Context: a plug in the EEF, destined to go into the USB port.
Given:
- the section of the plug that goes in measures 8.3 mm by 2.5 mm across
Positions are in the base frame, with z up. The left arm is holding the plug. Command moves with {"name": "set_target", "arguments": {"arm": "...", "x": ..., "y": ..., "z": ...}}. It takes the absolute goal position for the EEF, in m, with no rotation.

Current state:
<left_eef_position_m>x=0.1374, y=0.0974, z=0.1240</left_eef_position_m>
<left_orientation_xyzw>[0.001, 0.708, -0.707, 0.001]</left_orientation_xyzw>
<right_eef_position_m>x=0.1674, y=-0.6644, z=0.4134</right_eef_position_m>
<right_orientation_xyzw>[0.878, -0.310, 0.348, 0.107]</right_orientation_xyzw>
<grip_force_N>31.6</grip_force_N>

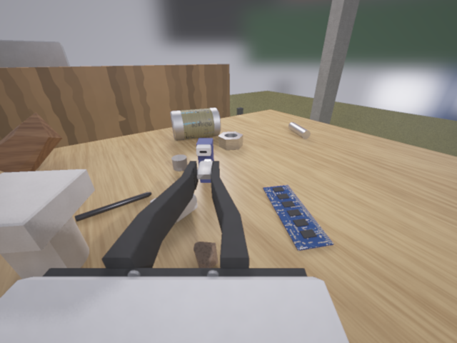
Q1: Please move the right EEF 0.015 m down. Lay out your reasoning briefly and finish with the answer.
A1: Now at x=0.1674, y=-0.6644, z=0.4134
Move by x=0.0000, y=0.0000, z=-0.0150
x: 0.1674 + 0.0000 = 0.1674
y: -0.6644 + 0.0000 = -0.6644
z: 0.4134 - 0.0150 = 0.3984
=> {"name": "set_target", "arguments": {"arm": "right", "x": 0.1674, "y": -0.6644, "z": 0.3984}}
